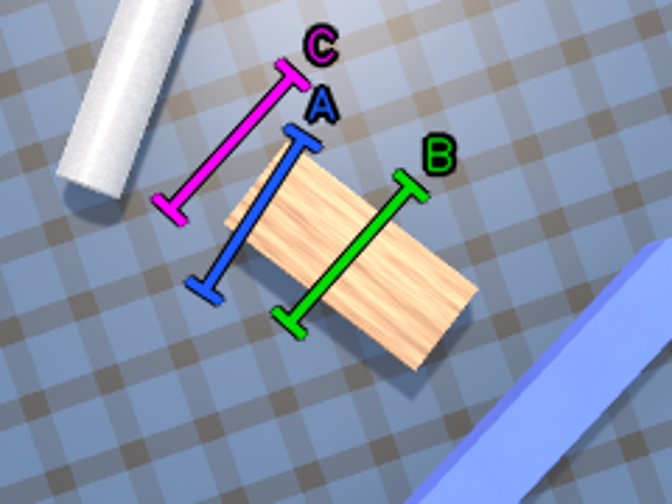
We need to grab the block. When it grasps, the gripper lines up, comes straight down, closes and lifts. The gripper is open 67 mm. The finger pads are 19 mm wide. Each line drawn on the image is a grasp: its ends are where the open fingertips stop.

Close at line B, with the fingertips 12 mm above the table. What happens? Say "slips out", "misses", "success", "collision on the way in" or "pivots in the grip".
success
